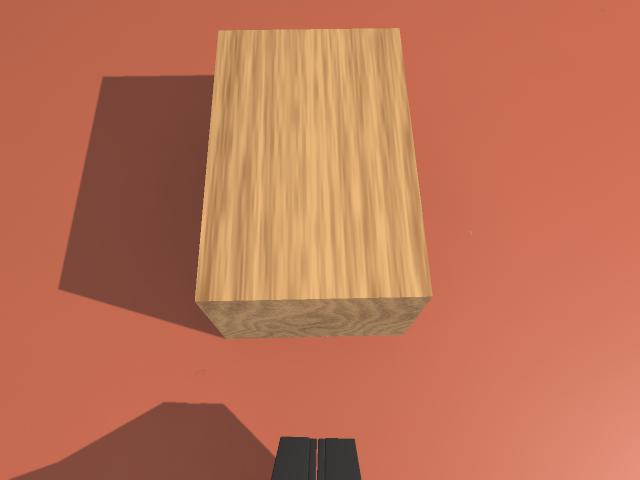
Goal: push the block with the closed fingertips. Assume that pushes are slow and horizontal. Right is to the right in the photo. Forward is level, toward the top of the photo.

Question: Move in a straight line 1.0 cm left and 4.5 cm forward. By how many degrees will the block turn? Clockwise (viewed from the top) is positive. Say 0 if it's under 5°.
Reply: 9
